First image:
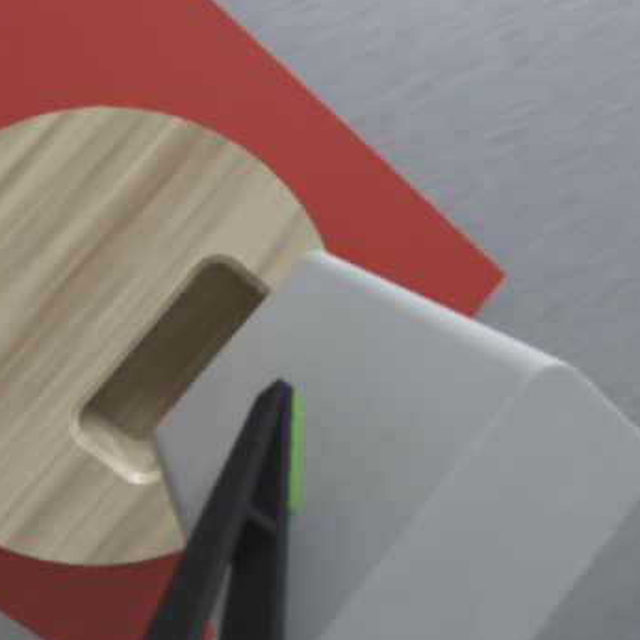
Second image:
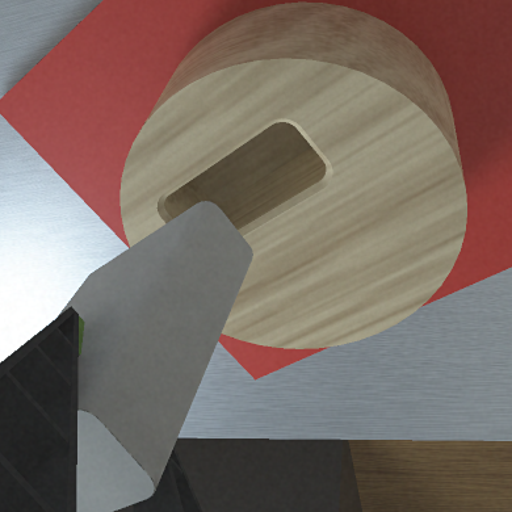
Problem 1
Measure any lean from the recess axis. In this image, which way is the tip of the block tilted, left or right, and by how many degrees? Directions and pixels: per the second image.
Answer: Right, 5.3 degrees
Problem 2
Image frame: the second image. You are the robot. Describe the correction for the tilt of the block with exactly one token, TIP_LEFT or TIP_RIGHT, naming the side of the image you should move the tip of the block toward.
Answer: TIP_LEFT
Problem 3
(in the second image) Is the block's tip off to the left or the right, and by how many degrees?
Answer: The right, 5.3°
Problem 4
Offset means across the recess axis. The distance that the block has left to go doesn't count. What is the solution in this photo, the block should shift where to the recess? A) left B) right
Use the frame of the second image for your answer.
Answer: B
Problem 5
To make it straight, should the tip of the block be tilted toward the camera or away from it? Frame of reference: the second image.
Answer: The tip should be tilted 4.3° toward the camera.
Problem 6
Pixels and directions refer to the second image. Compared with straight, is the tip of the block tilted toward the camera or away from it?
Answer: The tip is tilted 4.3° away from the camera.
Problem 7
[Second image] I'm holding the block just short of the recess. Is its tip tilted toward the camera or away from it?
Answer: Away from the camera.
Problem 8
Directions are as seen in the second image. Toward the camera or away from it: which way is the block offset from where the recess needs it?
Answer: Away
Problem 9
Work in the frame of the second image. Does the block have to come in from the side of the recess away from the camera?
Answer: Yes
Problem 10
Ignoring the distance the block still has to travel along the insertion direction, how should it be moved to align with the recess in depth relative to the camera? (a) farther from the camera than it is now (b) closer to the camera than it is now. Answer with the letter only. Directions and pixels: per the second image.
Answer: b
